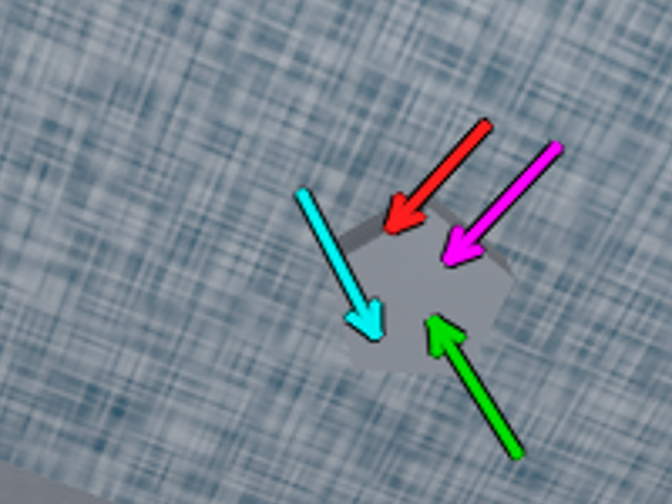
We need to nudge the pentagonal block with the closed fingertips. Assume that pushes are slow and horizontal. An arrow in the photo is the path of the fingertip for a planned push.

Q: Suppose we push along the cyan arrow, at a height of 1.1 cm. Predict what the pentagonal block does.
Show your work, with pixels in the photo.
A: The push goes from [302, 193] to [375, 334].
In the photo, it goes mostly down.
The center of mass is at [415, 289].
The push's line passes left of the center of mass.
Pushing down, left of the center of mass, turns it counterclockwise.
Answer: It slides, and turns counterclockwise by about 45° (seen from above).
